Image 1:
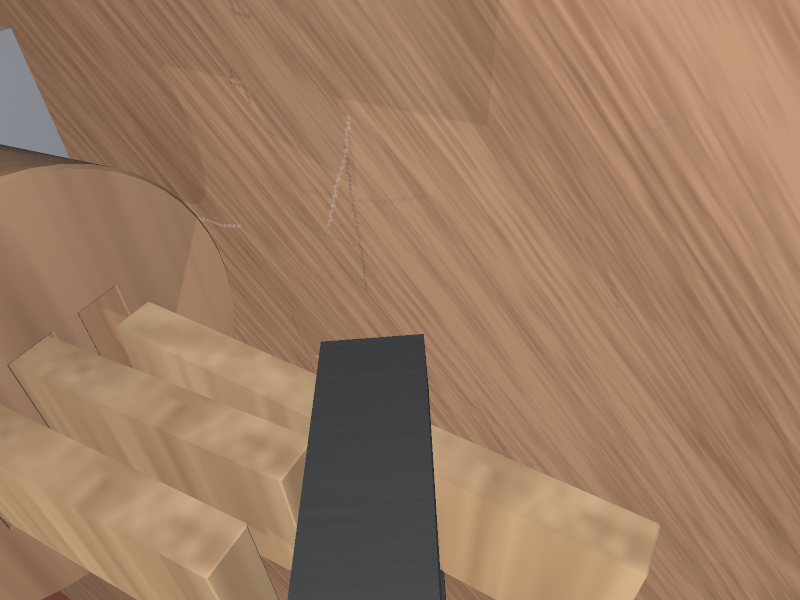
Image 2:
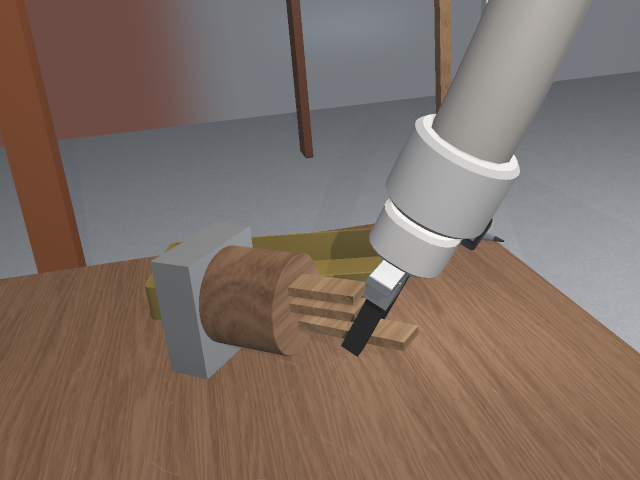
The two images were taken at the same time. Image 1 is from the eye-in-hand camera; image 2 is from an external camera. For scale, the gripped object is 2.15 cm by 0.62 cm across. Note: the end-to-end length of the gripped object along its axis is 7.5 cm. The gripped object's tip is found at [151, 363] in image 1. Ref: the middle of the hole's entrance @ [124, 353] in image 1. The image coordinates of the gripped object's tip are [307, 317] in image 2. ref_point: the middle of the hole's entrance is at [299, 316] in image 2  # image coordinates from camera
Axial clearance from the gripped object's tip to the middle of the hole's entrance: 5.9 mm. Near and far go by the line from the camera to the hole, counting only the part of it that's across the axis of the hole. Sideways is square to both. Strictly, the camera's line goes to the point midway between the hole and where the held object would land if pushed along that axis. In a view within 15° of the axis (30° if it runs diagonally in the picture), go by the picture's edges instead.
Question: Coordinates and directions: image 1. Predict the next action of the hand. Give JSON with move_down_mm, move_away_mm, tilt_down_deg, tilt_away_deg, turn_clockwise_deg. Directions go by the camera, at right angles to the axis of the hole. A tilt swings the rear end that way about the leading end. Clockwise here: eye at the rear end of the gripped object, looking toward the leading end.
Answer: {"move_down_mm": 0.0, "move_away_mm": -0.1, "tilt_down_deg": -4, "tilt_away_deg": -4, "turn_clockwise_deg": 0}
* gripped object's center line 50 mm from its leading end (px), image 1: [433, 499]
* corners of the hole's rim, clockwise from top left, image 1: [79, 313], [115, 286], [162, 386], [132, 414]
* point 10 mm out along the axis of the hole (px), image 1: [169, 370]
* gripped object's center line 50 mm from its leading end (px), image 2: [374, 330]
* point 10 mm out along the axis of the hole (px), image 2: [313, 318]
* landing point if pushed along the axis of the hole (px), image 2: [299, 316]
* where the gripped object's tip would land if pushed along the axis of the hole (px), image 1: [125, 353]
